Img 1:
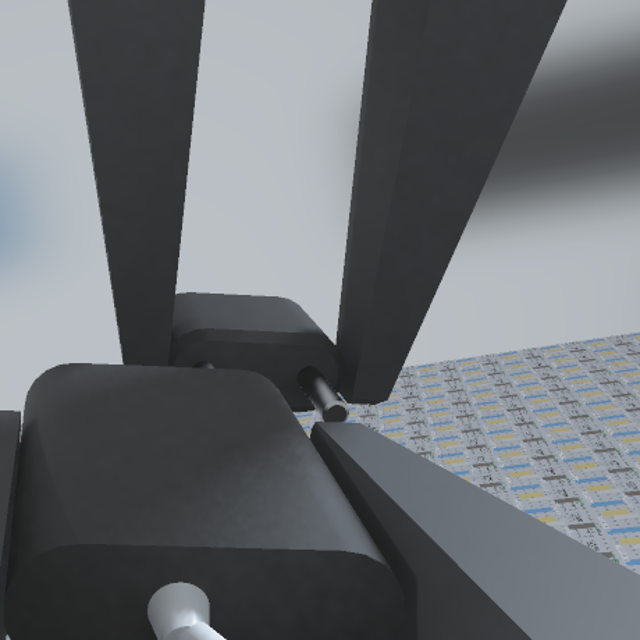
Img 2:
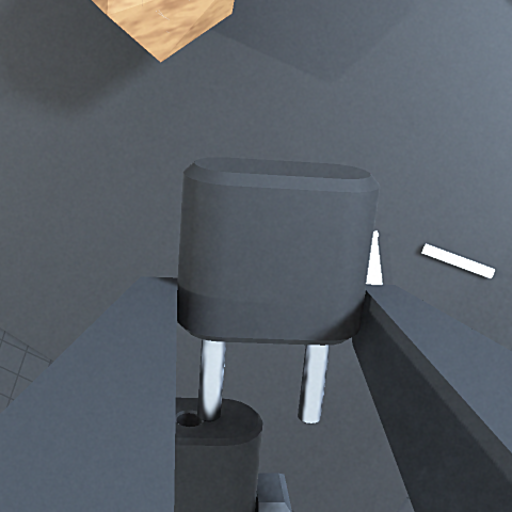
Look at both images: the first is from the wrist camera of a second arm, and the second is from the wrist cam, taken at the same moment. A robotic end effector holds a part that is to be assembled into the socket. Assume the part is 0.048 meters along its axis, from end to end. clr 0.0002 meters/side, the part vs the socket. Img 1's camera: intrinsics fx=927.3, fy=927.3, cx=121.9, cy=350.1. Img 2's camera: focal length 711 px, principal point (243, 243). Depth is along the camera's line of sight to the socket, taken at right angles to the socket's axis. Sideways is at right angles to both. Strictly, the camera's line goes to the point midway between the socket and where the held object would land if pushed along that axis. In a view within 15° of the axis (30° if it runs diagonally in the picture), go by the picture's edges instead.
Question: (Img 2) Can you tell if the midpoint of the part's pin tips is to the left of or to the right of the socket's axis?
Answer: Right
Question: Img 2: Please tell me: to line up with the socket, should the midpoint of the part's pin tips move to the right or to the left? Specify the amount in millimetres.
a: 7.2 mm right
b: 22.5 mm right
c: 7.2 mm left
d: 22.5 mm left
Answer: d
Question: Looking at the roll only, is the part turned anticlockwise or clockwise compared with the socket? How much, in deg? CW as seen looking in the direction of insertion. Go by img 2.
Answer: 0.0°
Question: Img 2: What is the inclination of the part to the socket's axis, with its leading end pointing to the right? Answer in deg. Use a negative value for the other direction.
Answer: -0.5
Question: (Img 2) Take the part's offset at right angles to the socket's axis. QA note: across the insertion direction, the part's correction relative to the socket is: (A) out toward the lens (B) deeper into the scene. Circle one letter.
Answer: A
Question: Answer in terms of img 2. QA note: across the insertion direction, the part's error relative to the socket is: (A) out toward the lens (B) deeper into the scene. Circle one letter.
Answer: B
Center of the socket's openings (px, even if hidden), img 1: (137, 406)
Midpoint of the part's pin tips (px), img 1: (277, 412)
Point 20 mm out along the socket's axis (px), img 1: (128, 365)
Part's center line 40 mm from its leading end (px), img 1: (235, 338)
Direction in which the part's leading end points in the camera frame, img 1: [0.05, 0.30, -0.95]
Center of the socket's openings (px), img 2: (138, 417)
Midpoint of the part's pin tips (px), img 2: (259, 417)
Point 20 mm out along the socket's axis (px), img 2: (140, 319)
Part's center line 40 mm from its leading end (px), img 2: (278, 214)
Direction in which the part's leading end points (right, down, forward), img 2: [-0.08, 0.95, 0.31]
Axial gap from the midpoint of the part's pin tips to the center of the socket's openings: 0.3 mm
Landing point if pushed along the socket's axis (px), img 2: (258, 419)
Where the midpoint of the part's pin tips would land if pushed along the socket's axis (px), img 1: (278, 412)
